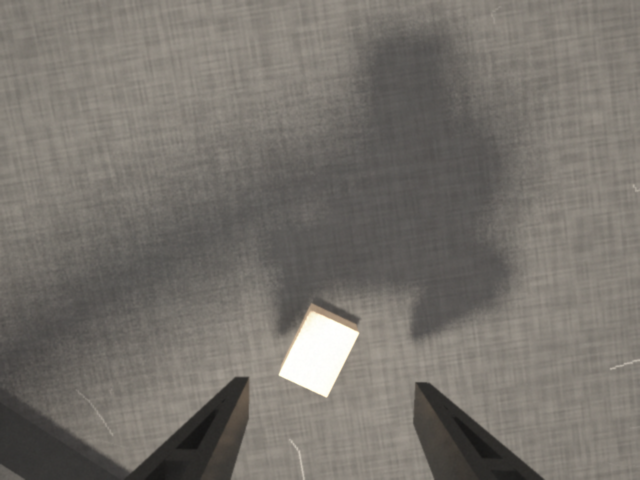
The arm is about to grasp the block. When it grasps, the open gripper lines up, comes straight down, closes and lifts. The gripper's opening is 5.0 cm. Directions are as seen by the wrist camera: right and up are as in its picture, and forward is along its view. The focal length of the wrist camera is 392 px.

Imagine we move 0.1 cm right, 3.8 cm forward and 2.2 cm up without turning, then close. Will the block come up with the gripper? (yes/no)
no

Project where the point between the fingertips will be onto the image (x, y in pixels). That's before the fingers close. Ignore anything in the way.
(330, 305)

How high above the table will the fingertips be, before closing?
0.5 cm

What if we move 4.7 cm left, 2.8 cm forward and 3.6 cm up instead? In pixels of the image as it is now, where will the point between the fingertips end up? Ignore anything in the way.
(204, 273)

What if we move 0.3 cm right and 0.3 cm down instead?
(340, 409)

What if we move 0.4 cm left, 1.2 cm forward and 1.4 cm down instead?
(317, 426)

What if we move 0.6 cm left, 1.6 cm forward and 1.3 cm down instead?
(312, 418)
